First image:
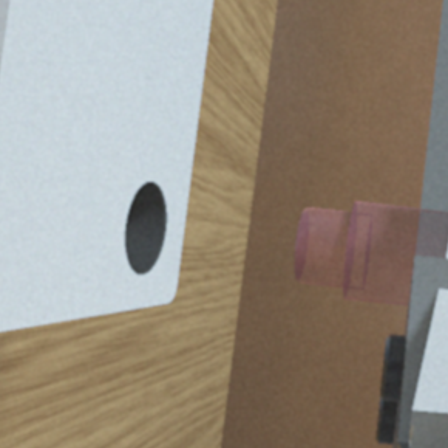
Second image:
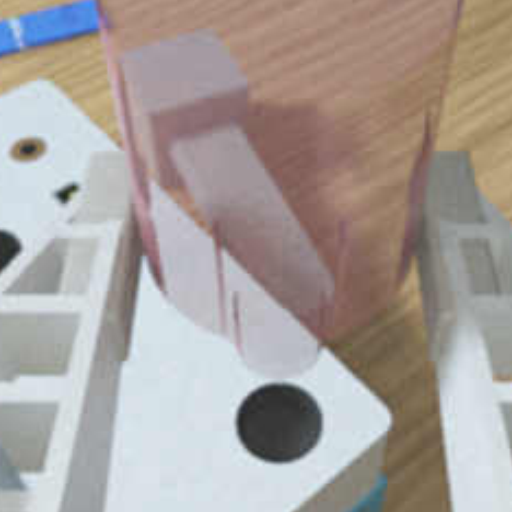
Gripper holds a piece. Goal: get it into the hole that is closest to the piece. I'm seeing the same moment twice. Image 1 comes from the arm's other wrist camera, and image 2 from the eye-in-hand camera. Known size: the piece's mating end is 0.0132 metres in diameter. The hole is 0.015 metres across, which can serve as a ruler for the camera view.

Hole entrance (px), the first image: (147,228)
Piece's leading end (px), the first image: (302,244)
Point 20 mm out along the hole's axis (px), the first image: (270,241)
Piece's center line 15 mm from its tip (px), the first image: (389,254)
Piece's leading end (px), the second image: (279,343)
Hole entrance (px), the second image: (279,421)
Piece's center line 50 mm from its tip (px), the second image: (279,94)
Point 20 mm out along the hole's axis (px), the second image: (279,362)
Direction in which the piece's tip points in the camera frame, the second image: [0.00, 0.68, 0.74]
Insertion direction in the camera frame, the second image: [0.00, 0.68, 0.74]
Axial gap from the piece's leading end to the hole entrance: 25.4 mm
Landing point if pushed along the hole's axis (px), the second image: (279,421)
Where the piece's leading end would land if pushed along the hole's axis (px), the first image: (147,228)
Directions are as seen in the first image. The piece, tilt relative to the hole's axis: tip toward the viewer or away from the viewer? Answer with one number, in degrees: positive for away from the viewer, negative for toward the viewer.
0
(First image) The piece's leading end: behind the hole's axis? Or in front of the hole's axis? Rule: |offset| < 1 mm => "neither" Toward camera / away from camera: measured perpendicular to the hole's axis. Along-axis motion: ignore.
neither
